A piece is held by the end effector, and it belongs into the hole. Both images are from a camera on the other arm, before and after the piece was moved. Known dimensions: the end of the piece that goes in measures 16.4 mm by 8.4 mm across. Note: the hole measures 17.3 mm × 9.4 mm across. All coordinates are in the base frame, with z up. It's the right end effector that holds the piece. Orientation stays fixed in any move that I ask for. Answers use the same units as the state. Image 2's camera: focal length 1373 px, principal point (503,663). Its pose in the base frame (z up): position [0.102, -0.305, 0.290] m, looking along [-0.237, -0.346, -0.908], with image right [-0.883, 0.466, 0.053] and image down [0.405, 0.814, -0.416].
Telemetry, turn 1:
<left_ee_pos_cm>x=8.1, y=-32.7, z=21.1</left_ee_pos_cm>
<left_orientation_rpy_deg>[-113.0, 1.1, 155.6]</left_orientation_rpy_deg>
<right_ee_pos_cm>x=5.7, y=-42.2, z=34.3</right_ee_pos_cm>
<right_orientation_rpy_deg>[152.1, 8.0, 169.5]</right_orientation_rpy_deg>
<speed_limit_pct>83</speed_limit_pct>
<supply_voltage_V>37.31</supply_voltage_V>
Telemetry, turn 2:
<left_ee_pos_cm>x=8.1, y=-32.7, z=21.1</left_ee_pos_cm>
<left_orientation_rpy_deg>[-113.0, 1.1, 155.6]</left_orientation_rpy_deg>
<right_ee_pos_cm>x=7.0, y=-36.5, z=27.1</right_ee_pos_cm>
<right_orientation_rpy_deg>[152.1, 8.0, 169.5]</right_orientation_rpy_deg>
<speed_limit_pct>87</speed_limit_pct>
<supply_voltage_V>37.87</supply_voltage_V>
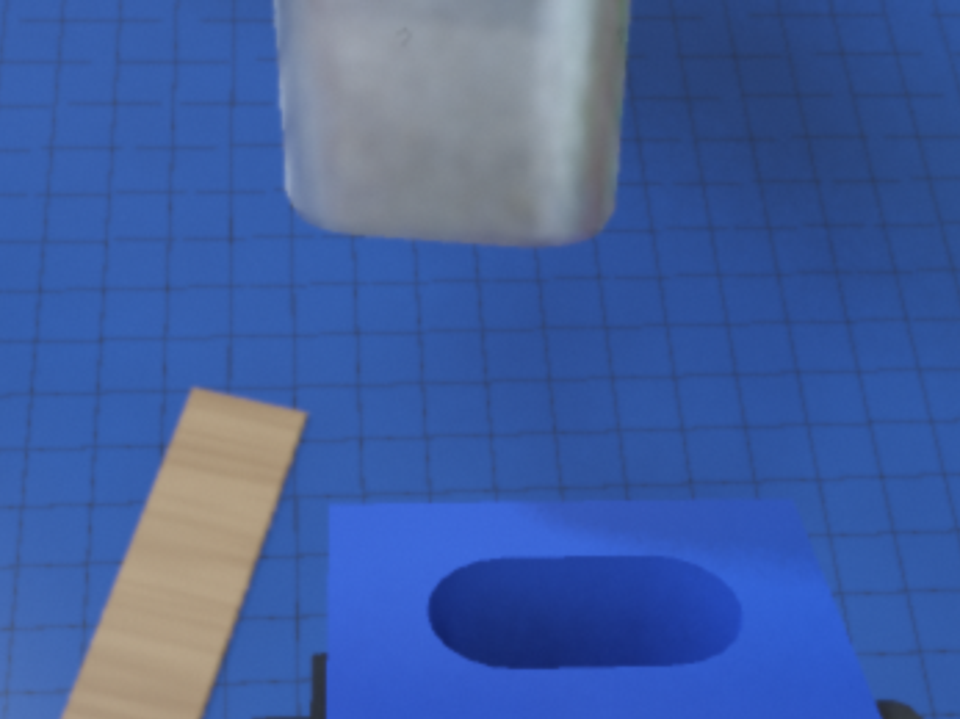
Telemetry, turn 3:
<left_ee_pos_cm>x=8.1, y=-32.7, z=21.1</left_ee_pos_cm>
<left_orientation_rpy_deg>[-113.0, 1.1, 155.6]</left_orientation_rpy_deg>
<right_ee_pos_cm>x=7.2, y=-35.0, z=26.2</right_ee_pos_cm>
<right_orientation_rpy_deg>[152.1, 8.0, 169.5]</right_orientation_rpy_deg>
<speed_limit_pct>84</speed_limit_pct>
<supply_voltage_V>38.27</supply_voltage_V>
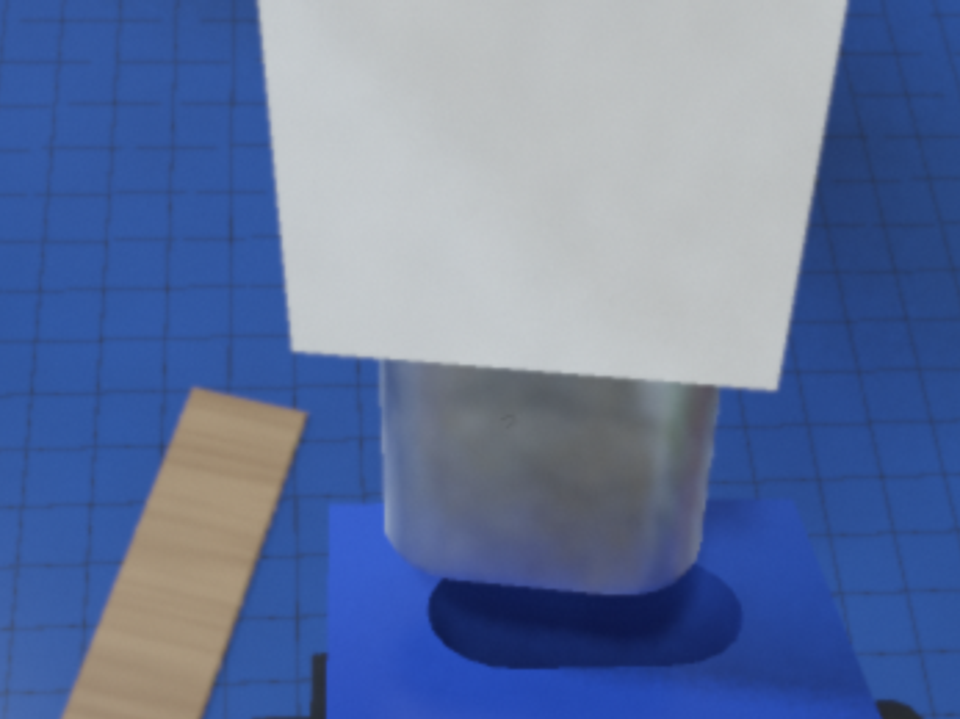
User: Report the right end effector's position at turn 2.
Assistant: x=7.0, y=-36.5, z=27.1

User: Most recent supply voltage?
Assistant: 38.27 V

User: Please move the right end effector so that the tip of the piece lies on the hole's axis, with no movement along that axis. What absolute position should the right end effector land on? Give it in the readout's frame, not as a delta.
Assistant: x=6.9, y=-34.9, z=26.2
